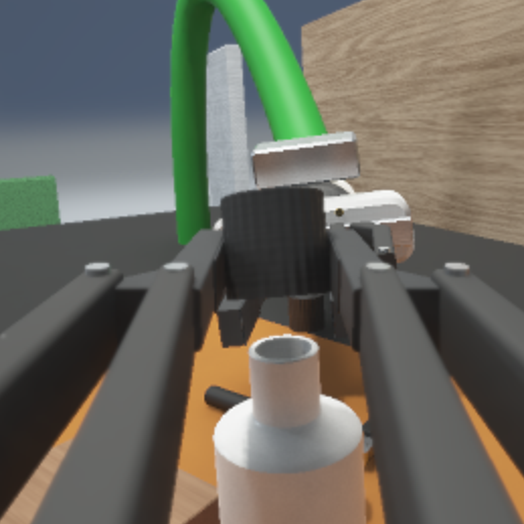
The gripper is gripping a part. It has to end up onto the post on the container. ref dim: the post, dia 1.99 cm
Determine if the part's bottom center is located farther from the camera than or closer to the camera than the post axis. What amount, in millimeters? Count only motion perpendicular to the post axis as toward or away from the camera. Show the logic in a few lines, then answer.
Bottom at [279, 296], post at [283, 347]
Gap along the axis ≈ 18.4 mm
Pushed straight on, it lands at [283, 363]
Its miss has a component of 15.8 px closer to the camera
Scale that way ≈ 1.47 px/mm
Offset = 15.8 / 1.47 = 10.7 mm
Answer: closer, 10.7 mm
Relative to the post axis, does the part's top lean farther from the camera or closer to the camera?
farther
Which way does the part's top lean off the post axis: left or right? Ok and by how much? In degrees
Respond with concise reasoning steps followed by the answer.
Bottom at [279, 296]
20 mm back along its center line: [273, 219]
If it were straight, that would be at [275, 219]
The difference has a component of 1.6 px left
At about 3.87 px/mm, that's 1.6 / 3.87 = 0.4 mm
Its top leans asin(0.4 / 20) = 1° that way, so its bottom points right
Answer: left, 1 degree
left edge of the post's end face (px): [248, 349]
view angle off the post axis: 68 degrees
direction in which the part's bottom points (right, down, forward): [0.08, 0.99, -0.13]
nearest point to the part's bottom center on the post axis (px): [279, 284]
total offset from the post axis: 10.7 mm
